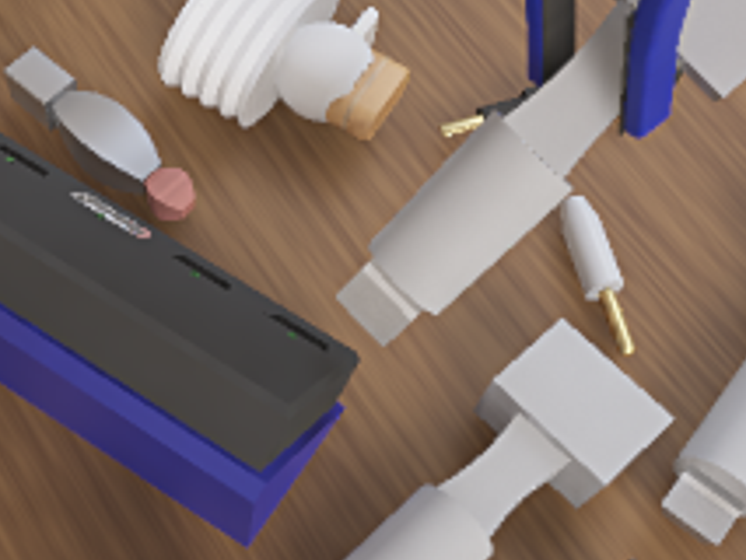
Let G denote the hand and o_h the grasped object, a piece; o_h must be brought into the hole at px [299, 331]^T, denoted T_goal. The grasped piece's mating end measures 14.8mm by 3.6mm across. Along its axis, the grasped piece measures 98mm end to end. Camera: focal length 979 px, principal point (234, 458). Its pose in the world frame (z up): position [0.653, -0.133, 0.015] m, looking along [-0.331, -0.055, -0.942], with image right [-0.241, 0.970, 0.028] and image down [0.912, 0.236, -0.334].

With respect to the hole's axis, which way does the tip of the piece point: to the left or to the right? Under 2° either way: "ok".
Left

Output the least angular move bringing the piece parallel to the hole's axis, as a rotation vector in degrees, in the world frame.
[11, -1, 11]

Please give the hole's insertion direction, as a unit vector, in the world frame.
[0.66, -0.25, -0.71]

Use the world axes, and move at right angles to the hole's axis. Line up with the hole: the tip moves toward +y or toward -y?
-y

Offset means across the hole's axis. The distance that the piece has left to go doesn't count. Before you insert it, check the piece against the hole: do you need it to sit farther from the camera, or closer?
Farther

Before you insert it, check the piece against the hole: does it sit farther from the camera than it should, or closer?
Closer

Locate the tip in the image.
(360, 321)

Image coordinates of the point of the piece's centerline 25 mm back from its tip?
(447, 234)

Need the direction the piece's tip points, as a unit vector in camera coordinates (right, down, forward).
[-0.64, 0.63, 0.45]

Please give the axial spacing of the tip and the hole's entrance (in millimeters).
12.3

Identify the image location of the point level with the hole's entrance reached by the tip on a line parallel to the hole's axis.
(333, 369)
